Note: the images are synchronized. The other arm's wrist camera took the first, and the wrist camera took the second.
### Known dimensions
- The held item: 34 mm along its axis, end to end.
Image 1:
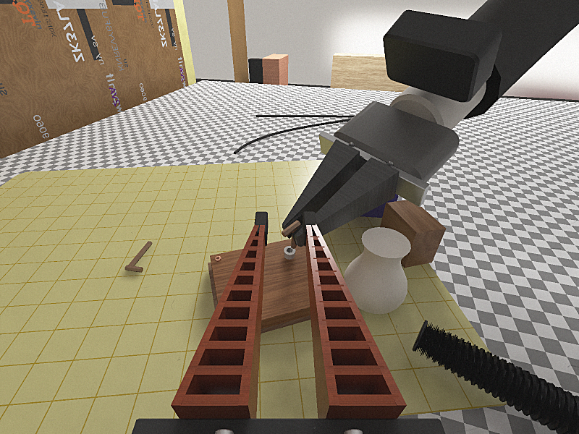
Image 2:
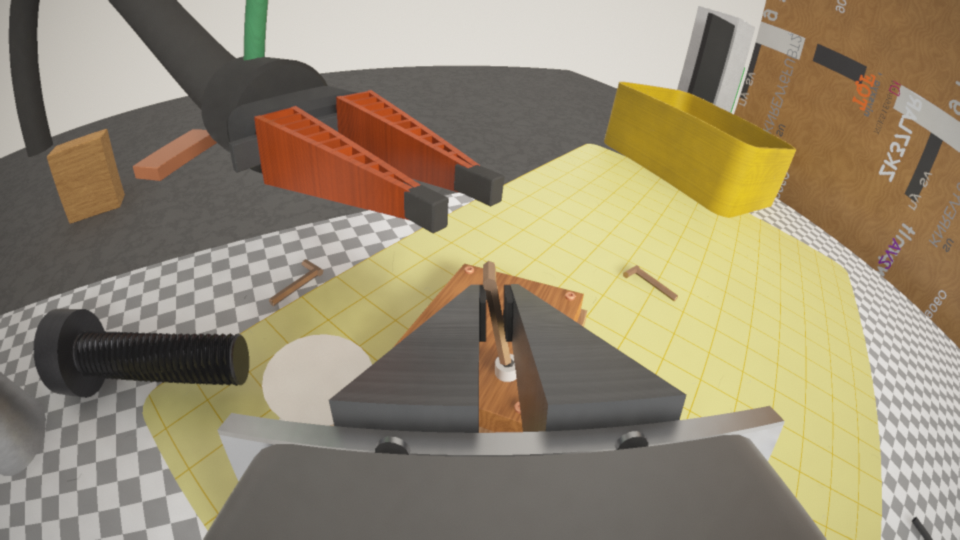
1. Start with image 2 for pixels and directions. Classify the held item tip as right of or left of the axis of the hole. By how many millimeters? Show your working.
Tip at (505, 361), hole at (507, 362)
Gap along the axis ≈ 3.3 mm
Pushed straight in, it lands at (505, 368)
Its miss has a component of 2.1 px left
Scale that way ≈ 2.81 px/mm
Offset = 2.1 / 2.81 = 0.7 mm
Final answer: left, 0.7 mm

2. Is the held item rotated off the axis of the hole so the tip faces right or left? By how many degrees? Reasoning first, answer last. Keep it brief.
Tip at (505, 361)
30 mm back along its center line: (490, 286)
If it were straight, that would be at (509, 294)
The difference has a component of 19.7 px left
At about 3.27 px/mm, that's 19.7 / 3.27 = 6.0 mm
Its tail end leans asin(6.0 / 30) = 12° that way, so its tip points right
Final answer: right, 12 deg

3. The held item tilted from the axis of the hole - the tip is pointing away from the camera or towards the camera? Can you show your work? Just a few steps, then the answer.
If it were straight, the held item would be seen about 42° from end-on
It's seen about 52° from end-on
Its tail end leans 52 - 42 = 10° away from the camera, so its tip points towards the camera
Final answer: towards

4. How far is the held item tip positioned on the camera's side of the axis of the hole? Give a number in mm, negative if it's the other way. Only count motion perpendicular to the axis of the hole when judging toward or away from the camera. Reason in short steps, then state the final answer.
Image 2: tip at (505, 361), hole at (507, 362)
Image 1: tip at (293, 246), hole at (289, 250)
Let g be the gap along the axis, d the offset away from image 2's camera, and s the offset to the right in image 2
s ≈ -0.8 mm
In image 2 it looks 0.2 mm out along the axis: 0.67 g + 0.74 d = 0.2
In image 1 it looks 3.1 mm out along the axis: 0.65 g - 0.49 d + 0.58 s = 3.1
Solving: g = 3.4 mm, d = -2.8 mm
Final answer: 2.8
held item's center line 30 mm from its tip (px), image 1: (295, 226)
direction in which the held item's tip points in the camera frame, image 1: [-0.02, 0.53, 0.85]
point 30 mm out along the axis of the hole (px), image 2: (511, 297)
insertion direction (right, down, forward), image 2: [0.00, 0.82, 0.57]
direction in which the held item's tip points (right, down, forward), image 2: [0.19, 0.89, 0.41]
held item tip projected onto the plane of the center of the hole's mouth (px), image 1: (293, 249)

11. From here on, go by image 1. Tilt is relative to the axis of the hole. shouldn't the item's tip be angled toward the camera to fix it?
yes

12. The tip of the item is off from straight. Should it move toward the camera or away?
toward
